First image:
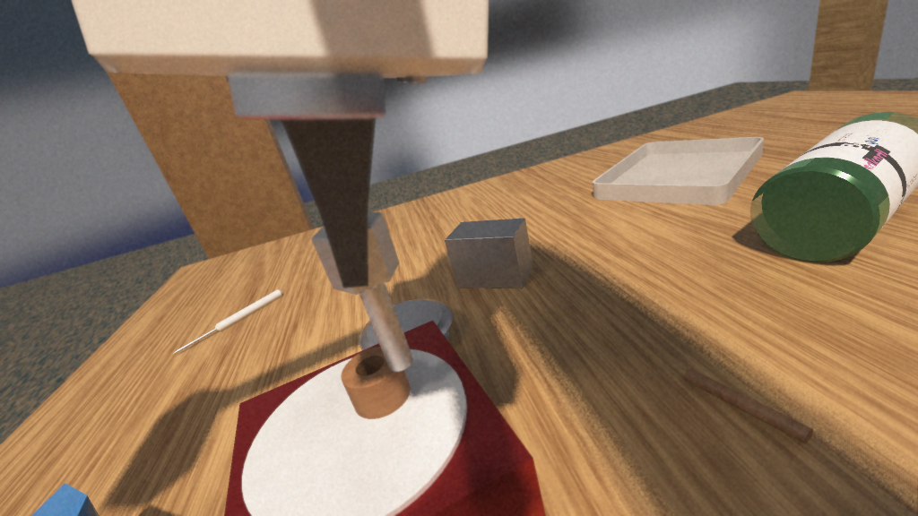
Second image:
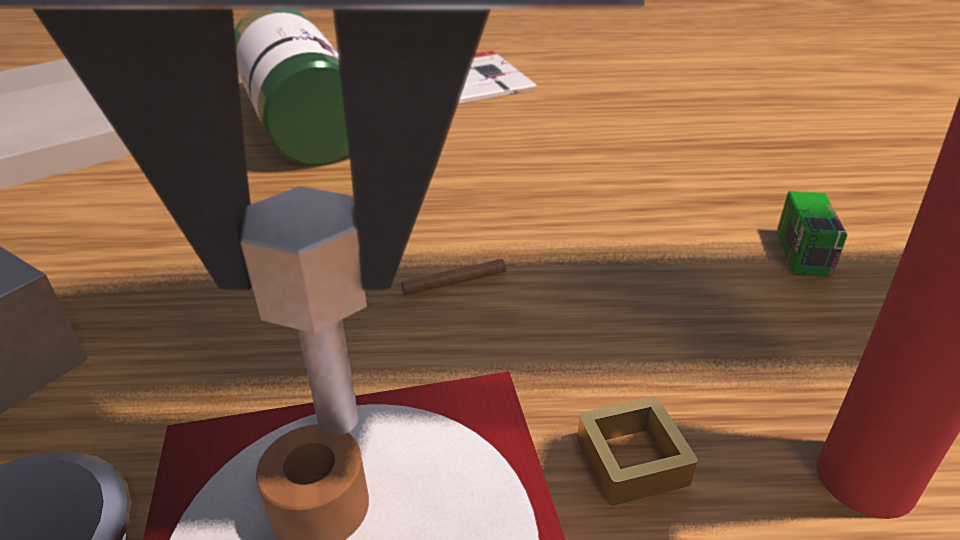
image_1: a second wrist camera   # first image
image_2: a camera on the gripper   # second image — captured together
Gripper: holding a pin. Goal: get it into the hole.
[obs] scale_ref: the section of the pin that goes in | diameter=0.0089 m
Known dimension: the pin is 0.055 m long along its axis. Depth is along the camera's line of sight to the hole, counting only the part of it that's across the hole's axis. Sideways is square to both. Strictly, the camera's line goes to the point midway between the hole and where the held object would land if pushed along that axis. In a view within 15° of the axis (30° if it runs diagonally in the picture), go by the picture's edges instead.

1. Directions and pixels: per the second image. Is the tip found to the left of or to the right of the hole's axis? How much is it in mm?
8.0 mm right
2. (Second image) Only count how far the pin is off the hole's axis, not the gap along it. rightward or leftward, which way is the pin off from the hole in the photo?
rightward
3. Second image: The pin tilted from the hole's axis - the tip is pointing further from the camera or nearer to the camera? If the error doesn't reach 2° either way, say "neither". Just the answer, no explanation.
neither
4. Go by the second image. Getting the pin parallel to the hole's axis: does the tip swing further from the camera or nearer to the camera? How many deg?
1° nearer
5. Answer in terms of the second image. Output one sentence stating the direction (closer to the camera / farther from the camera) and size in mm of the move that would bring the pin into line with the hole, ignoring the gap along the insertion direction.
Move it 9.3 mm closer to the camera.
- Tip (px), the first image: (401, 362)
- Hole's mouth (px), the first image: (370, 365)
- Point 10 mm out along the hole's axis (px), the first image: (361, 343)
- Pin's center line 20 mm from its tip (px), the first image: (383, 317)
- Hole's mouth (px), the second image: (309, 463)
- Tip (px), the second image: (338, 420)
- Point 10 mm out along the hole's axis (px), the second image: (300, 432)
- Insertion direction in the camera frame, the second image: [0.02, 0.80, 0.60]
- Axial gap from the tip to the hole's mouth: 0.2 mm
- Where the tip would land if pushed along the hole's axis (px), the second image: (338, 420)
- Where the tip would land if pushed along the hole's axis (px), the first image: (401, 363)
